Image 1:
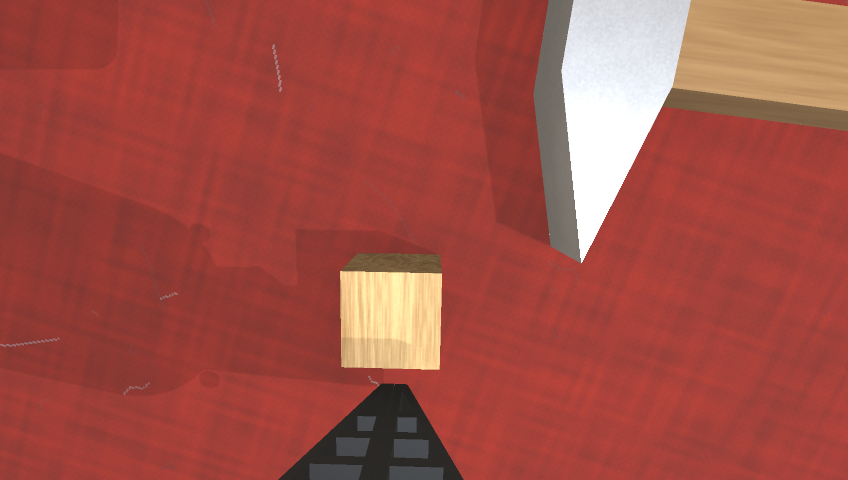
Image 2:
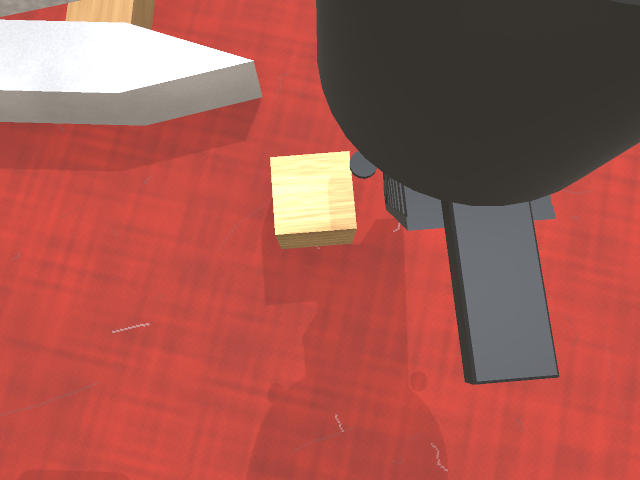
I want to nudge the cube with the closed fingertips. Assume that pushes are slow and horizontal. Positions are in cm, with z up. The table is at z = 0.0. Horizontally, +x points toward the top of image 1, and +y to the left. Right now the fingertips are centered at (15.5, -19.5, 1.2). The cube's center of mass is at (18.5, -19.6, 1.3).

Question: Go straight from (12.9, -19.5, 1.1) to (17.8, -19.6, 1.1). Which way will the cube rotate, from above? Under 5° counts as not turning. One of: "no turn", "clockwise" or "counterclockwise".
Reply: no turn
